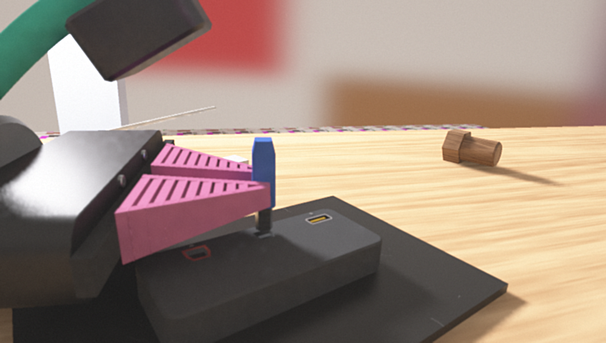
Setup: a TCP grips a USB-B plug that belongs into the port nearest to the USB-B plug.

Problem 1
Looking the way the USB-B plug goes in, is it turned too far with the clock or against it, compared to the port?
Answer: With it
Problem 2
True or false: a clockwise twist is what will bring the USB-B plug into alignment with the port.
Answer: False
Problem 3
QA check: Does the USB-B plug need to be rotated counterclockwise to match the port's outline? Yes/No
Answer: Yes
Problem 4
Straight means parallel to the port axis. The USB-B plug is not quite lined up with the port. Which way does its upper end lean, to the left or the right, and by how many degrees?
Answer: To the left, 1.6°
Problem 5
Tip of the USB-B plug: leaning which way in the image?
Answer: Right
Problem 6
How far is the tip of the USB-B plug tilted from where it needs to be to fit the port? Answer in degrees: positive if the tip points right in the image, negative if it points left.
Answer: +1.6°
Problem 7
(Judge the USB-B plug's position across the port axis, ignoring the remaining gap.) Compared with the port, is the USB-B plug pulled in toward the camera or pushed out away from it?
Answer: Pushed out
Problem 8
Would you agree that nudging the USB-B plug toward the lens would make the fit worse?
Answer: No
